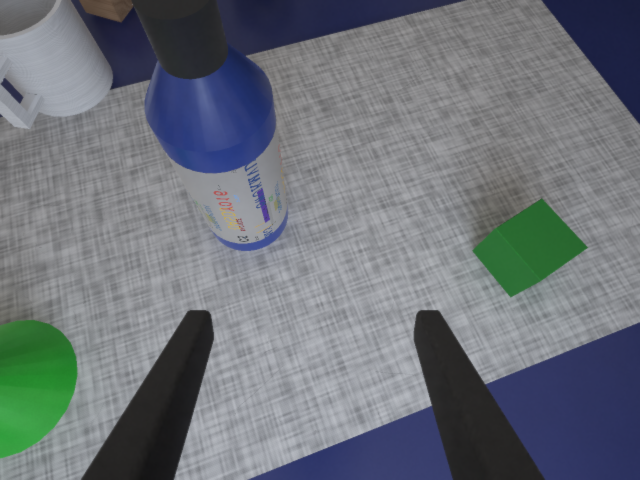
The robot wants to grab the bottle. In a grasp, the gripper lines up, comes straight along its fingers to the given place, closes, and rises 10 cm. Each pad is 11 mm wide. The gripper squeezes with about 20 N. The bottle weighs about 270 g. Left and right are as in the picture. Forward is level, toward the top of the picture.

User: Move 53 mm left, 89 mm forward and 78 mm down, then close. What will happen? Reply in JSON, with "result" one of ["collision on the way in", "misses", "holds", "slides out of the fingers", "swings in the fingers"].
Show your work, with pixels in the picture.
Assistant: Open fingertips: (164, 185) and (270, 185)
Their height above the table: 78 mm
Way in: clear.
The fingers overlap it by 16 mm from their tips.
They meet a corner or a slope.
That's too steep for friction to hold.
Answer: {"result": "slides out of the fingers"}

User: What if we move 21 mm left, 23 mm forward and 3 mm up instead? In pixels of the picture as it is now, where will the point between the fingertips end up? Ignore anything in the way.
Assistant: (245, 246)

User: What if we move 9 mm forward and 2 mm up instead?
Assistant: (314, 292)
